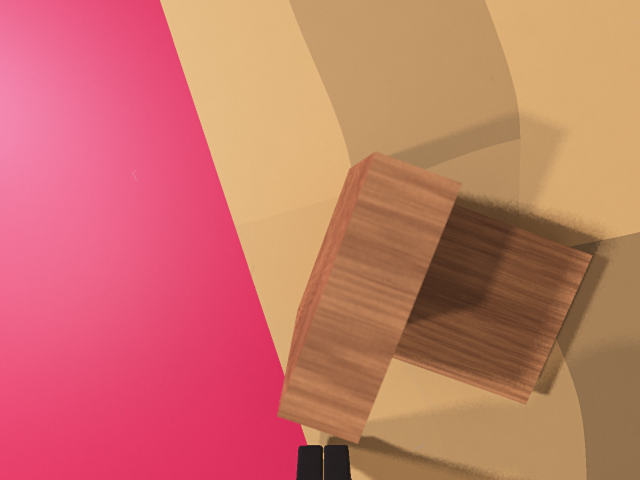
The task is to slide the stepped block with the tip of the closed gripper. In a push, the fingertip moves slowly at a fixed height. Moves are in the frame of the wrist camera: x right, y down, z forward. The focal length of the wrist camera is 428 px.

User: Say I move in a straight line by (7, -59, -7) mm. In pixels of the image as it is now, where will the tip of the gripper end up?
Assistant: (342, 292)

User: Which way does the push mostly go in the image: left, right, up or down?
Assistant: up

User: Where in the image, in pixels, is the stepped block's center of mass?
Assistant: (405, 280)

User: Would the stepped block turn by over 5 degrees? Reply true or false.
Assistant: true

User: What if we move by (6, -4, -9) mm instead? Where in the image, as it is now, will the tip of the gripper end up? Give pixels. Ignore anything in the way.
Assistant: (342, 455)

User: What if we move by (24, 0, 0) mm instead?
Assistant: (388, 454)

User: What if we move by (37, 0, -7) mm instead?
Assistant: (430, 464)
